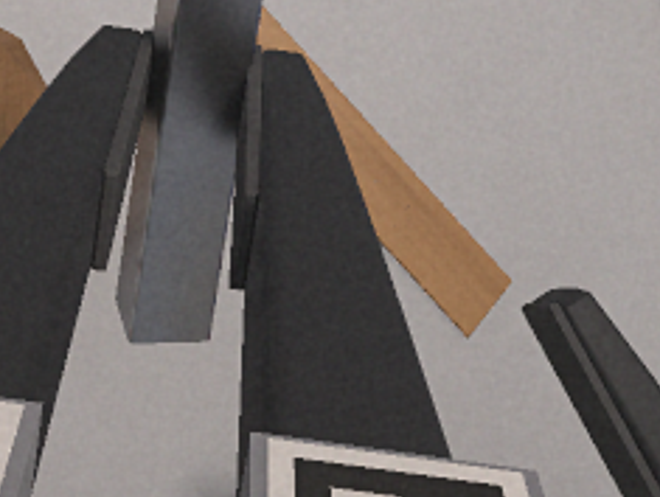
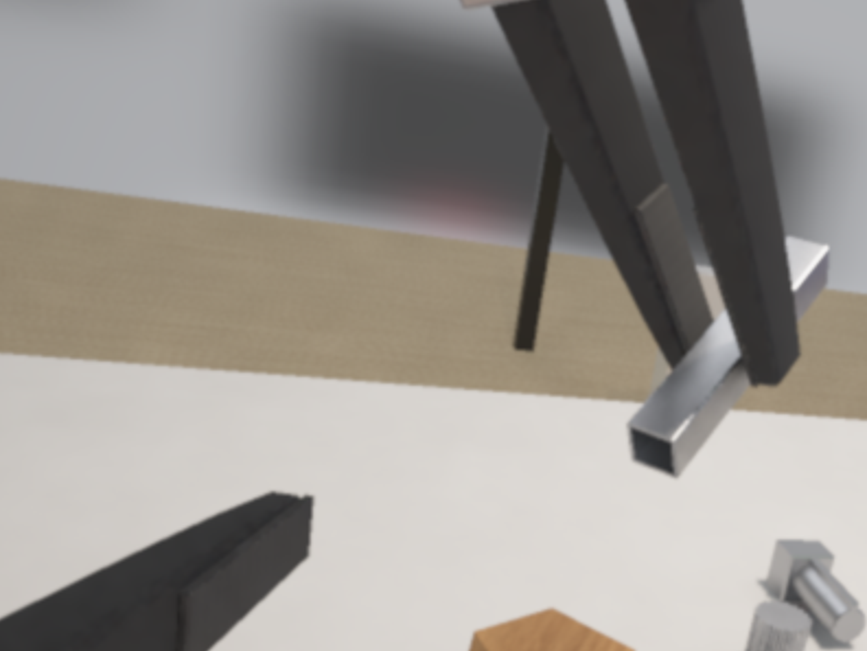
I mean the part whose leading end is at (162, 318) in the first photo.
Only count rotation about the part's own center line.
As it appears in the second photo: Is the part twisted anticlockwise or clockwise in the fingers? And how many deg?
16° clockwise
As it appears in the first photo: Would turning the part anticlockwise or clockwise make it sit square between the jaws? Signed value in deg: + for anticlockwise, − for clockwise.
-16
